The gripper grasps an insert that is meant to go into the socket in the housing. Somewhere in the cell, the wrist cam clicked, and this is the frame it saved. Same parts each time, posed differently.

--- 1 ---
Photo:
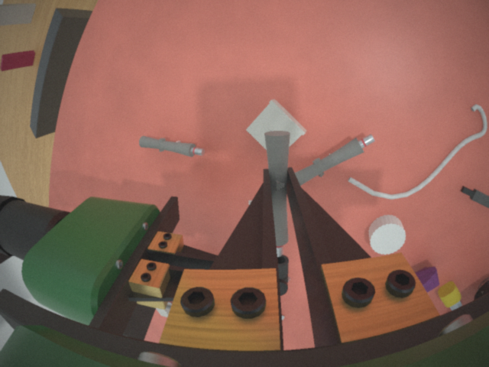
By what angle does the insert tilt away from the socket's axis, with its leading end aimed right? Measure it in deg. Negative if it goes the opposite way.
-1
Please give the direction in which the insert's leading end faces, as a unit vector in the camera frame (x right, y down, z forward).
[0.07, 0.91, 0.40]
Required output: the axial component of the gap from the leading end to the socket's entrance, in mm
4.4 mm

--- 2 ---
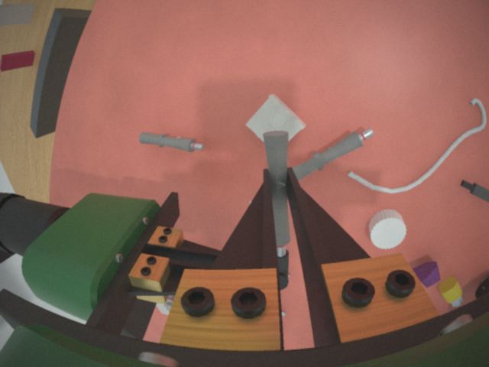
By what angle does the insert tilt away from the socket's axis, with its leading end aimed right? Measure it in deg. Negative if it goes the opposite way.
0
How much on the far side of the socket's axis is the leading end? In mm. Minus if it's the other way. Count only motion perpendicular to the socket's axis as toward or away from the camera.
-1.7
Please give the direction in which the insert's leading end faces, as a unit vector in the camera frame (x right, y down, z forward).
[0.10, 0.91, 0.40]
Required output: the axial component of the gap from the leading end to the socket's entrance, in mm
1.4 mm

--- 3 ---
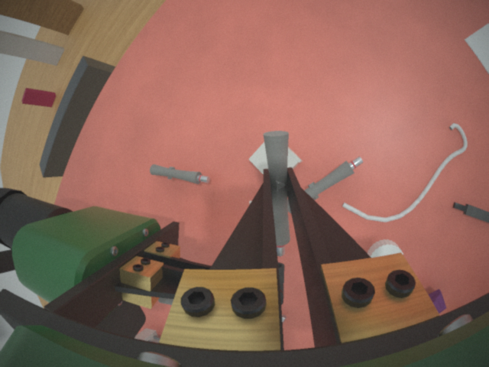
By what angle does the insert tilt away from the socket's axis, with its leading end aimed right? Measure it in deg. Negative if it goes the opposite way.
1
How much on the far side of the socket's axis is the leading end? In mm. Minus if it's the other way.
0.9
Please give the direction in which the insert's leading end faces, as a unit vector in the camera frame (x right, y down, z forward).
[0.09, 0.91, 0.40]
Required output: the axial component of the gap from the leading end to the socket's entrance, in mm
6.3 mm

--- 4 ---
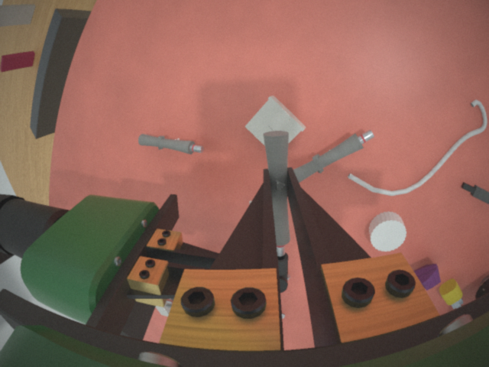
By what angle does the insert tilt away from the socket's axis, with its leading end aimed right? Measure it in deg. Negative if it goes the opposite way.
0
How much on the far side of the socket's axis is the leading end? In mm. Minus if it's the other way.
0.0
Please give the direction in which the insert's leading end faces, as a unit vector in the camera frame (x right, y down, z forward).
[0.09, 0.91, 0.40]
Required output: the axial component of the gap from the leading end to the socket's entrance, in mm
2.2 mm
